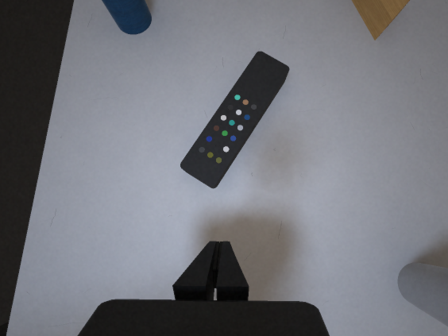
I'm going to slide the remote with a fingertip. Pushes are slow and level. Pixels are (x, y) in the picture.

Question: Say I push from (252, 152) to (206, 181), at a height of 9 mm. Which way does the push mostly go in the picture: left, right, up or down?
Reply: left

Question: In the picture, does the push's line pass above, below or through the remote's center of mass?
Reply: Below it

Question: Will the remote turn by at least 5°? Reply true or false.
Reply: true
